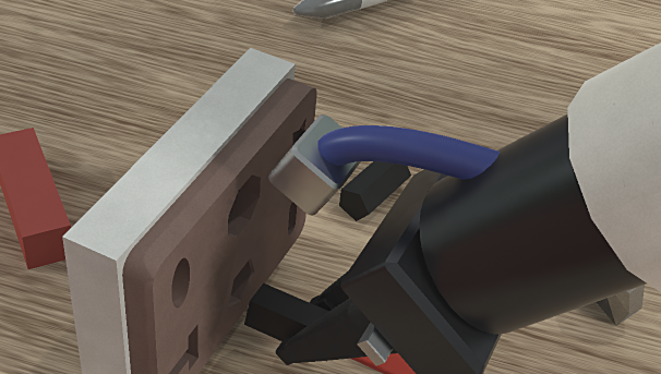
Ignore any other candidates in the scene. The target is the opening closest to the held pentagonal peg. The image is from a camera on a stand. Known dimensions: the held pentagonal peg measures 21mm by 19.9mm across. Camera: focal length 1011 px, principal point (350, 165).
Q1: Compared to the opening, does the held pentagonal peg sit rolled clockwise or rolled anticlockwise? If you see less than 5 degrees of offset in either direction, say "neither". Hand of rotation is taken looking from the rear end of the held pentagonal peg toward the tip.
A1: neither
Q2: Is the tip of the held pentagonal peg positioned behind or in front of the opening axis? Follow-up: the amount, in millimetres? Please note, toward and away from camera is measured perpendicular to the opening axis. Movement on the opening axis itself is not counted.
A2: behind, 8.5 mm
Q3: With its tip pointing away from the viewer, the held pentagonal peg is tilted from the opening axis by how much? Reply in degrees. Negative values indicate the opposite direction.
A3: 0
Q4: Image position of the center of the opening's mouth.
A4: (242, 283)
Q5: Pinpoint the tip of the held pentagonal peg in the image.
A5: (255, 304)
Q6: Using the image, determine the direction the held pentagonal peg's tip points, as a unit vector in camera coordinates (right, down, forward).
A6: [-0.90, -0.35, 0.26]
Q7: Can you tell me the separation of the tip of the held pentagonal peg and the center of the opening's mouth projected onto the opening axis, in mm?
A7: 7.5 mm
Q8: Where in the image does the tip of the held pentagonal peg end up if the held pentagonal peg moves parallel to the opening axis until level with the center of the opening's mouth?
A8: (241, 298)
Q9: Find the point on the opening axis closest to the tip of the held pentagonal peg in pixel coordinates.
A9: (256, 289)
